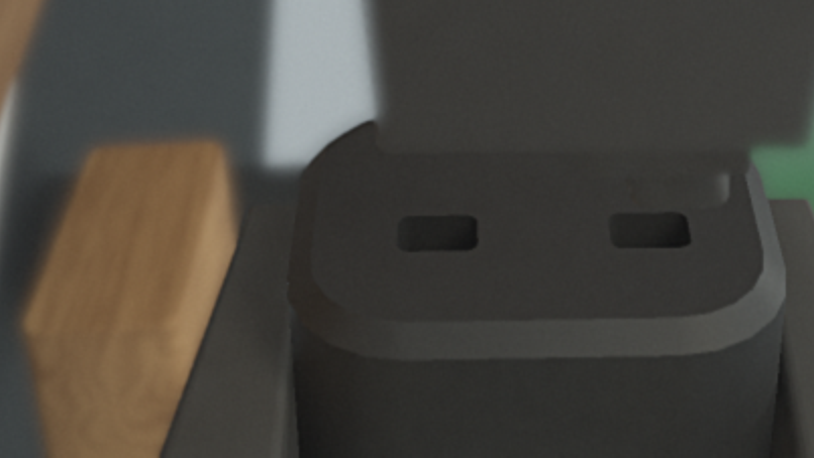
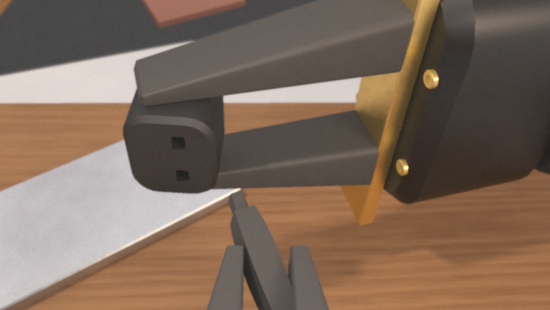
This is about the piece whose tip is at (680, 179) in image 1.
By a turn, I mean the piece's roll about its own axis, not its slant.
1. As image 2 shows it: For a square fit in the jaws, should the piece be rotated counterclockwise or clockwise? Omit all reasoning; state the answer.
Counterclockwise
